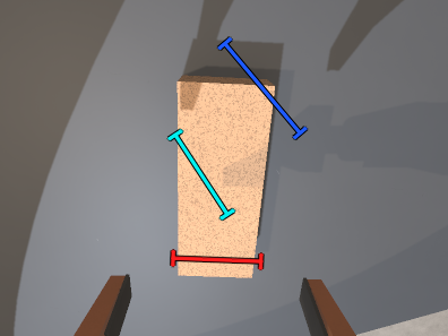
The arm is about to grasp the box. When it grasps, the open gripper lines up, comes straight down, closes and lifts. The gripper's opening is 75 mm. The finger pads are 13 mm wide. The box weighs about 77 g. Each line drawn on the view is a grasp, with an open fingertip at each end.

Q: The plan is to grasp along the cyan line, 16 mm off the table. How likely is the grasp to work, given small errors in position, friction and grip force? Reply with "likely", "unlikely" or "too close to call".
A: unlikely
